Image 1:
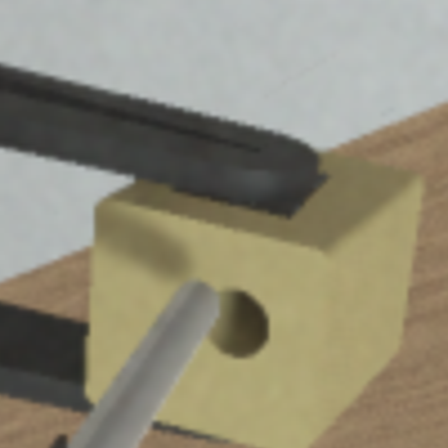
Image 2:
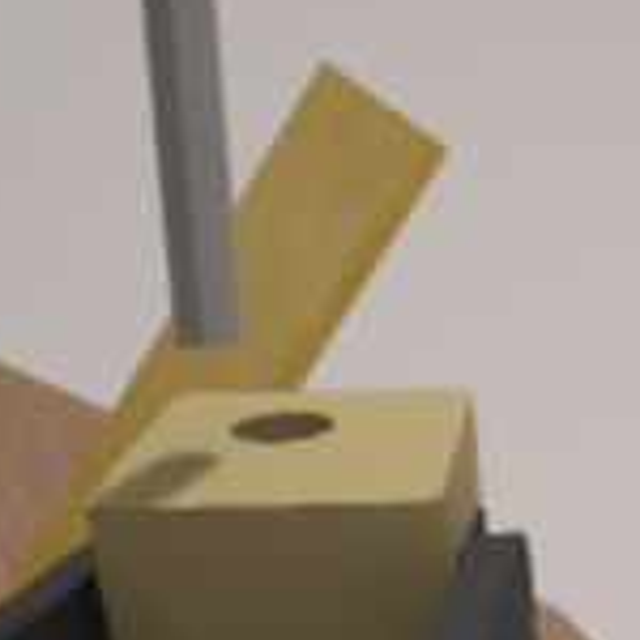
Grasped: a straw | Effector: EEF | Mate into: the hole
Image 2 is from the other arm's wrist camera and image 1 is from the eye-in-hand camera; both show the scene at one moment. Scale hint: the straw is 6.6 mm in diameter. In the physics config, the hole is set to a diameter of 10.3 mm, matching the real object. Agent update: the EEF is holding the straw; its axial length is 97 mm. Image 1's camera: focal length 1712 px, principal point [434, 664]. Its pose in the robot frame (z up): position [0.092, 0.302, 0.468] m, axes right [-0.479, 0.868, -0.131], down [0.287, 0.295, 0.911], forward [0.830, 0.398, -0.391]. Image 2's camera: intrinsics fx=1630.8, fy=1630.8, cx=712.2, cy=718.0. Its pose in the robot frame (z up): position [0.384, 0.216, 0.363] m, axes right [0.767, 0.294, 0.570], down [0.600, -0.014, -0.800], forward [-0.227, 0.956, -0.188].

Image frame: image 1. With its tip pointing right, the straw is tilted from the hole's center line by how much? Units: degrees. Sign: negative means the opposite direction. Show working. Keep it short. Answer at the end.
Tip at [197, 303]
30 mm back along its center line: [142, 386]
If it were straight, that would be at [102, 374]
The difference has a component of 37.9 px right
At about 7.49 px/mm, that's 37.9 / 7.49 = 5.1 mm
Its tail end leans asin(5.1 / 30) = 10° that way, so its tip points left
Answer: -10

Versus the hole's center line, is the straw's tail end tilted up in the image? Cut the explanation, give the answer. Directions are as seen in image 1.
no

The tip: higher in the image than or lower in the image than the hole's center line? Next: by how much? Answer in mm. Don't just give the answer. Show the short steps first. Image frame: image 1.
Tip at [197, 303], hole at [236, 323]
Gap along the axis ≈ 9.1 mm
Pushed straight in, it lands at [222, 284]
Its miss has a component of 38.1 px up in the image
Scale that way ≈ 6.83 px/mm
Offset = 38.1 / 6.83 = 5.6 mm
Answer: higher, 5.6 mm
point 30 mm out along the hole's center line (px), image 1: [150, 393]
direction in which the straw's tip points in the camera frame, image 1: [0.11, -0.52, 0.85]
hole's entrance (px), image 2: [282, 426]
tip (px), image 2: [210, 344]
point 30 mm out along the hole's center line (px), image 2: [239, 111]
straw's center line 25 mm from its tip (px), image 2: [184, 67]
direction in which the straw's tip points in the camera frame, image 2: [0.00, 0.95, 0.30]
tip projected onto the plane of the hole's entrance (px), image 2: [224, 436]
